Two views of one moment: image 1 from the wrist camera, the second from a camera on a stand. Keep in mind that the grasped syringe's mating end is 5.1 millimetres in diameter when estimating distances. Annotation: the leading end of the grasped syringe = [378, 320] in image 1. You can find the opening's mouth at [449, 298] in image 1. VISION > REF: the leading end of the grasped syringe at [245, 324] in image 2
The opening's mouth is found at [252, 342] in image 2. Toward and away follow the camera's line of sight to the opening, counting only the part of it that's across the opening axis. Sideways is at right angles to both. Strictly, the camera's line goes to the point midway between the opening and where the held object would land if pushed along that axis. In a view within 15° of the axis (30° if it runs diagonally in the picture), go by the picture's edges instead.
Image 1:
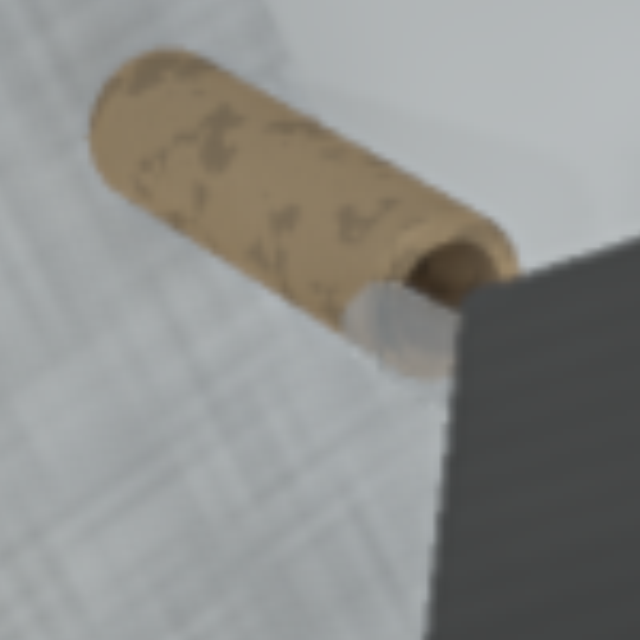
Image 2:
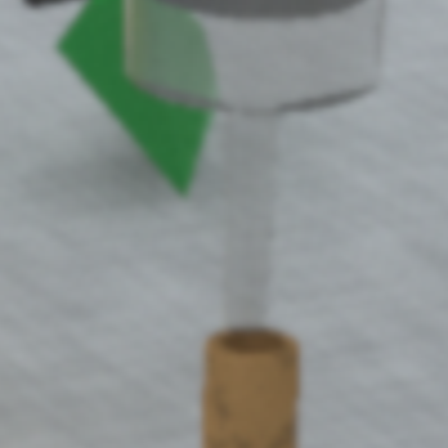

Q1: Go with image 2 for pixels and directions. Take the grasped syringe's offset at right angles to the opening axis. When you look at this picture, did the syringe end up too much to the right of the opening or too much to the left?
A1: left
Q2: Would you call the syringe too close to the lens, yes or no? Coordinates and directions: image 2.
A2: No
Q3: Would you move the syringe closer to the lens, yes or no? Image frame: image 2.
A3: Yes
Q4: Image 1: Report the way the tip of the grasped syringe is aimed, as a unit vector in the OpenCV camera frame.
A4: [-0.60, -0.36, 0.71]
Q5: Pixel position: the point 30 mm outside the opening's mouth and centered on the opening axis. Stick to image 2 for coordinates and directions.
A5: [263, 30]
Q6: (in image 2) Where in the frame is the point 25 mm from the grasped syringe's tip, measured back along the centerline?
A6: [253, 66]
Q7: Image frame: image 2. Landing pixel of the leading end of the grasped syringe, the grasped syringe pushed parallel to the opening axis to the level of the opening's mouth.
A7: [245, 325]
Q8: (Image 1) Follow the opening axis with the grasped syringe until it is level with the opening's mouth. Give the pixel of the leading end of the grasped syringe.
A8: [377, 319]
